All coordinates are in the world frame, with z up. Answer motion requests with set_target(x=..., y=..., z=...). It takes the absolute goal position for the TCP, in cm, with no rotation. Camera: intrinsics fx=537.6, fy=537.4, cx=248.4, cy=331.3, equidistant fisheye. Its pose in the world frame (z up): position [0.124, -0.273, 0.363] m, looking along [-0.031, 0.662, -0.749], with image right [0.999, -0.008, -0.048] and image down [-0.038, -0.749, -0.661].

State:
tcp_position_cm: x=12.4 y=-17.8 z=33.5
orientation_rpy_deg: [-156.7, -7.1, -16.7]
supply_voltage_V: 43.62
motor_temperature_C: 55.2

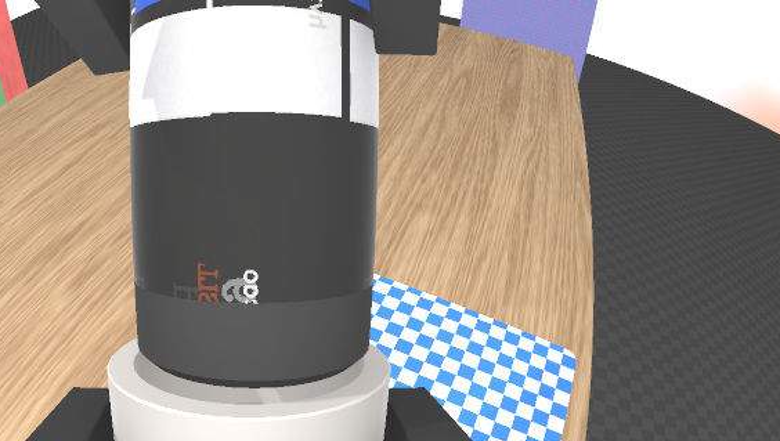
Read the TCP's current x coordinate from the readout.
12.4 cm
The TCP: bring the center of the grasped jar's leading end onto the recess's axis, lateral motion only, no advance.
set_target(x=12.3, y=-17.7, z=33.4)
